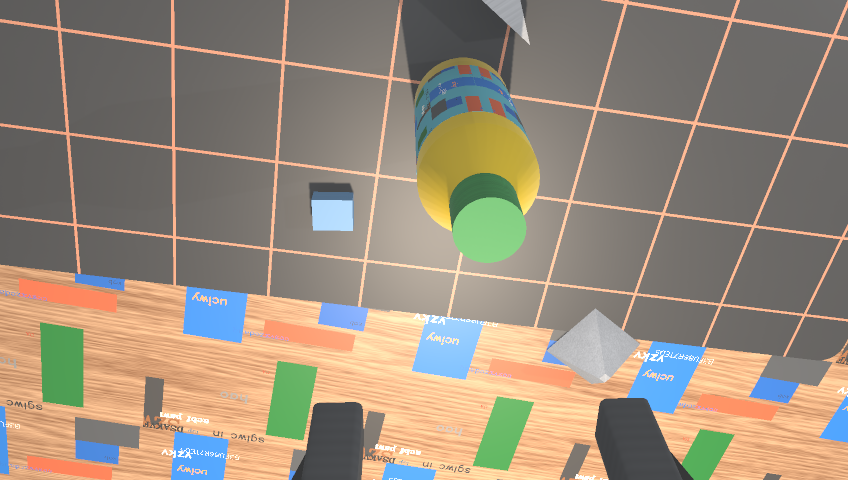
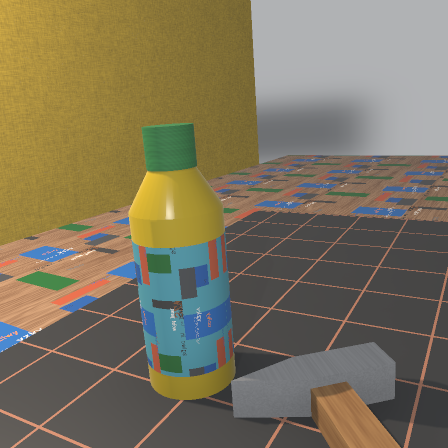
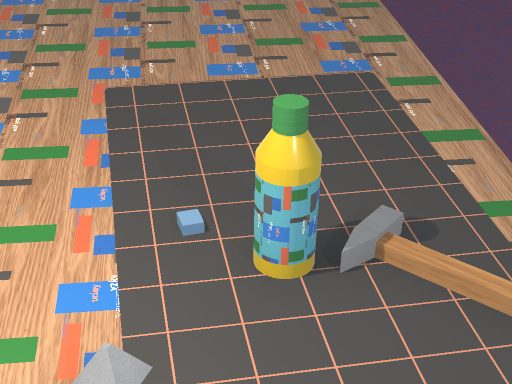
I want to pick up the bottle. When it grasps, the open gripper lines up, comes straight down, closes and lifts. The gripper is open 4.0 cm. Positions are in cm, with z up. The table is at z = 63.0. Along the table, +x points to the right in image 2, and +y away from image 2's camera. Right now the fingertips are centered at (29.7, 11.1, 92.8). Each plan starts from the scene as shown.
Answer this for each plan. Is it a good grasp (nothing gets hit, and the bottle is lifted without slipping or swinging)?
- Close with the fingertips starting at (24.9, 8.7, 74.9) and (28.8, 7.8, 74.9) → No.
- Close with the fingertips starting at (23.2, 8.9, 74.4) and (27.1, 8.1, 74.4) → No.
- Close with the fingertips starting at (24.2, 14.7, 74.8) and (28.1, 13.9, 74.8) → No.
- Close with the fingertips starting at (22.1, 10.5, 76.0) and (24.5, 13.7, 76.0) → No.
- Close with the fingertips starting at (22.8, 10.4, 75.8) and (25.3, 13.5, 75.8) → No.
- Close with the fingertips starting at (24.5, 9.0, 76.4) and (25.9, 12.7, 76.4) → Yes.
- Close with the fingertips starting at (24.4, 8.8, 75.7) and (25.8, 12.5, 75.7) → Yes.
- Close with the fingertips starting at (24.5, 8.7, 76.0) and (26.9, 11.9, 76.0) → Yes.
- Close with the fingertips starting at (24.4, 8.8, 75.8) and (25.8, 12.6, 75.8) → Yes.
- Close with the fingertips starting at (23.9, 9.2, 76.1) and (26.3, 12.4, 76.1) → Yes.
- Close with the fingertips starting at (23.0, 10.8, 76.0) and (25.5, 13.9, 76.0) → No.
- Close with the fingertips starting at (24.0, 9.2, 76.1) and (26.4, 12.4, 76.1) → Yes.
